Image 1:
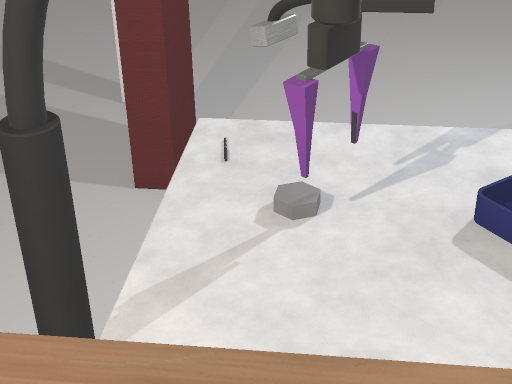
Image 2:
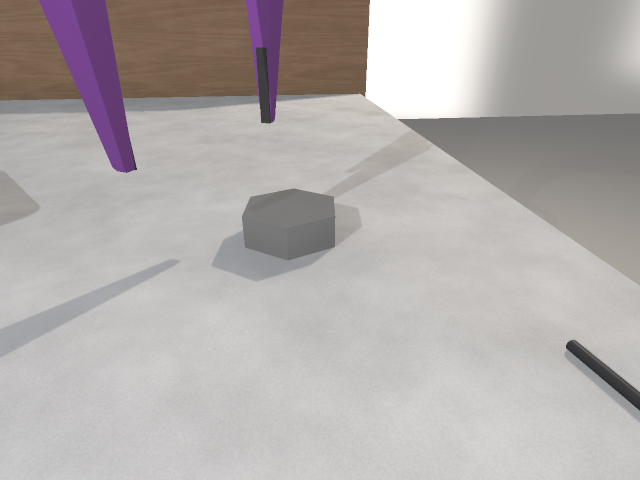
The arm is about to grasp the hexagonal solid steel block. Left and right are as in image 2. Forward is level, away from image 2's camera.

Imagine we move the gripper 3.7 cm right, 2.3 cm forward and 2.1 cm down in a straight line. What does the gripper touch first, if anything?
Nothing
